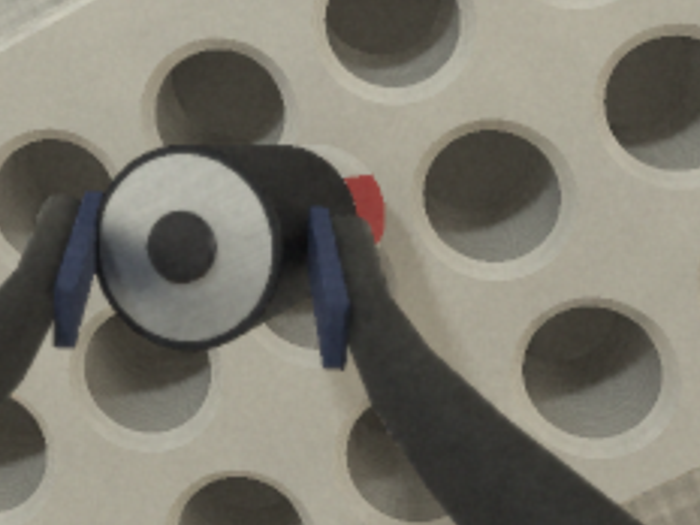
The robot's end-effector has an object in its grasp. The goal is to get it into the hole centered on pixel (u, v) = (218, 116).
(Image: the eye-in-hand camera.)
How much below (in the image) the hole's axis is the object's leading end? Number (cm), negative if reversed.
1.08
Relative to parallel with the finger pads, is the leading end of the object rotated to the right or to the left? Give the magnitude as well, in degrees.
16° right
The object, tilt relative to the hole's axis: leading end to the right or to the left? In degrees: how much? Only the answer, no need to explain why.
12° right
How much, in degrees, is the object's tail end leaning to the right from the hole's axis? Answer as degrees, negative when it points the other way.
-12
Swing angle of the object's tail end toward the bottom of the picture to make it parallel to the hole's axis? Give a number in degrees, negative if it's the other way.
13
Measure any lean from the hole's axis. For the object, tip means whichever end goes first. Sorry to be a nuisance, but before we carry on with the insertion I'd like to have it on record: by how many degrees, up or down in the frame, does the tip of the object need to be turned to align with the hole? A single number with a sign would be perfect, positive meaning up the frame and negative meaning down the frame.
+13°
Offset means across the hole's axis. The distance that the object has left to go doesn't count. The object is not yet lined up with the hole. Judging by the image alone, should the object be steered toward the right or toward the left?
Toward the left
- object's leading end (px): (318, 211)
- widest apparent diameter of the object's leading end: 138 px
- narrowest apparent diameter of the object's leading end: 129 px
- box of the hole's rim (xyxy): [153, 51, 284, 181]
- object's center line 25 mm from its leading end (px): (279, 221)
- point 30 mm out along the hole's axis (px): (203, 171)
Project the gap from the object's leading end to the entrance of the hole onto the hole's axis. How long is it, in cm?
Hard to tell when looking along the axis: roughly 0.30 to 2.30 cm. A look from the side would help.
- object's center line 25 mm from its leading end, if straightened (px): (322, 274)
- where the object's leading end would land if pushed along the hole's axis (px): (318, 194)
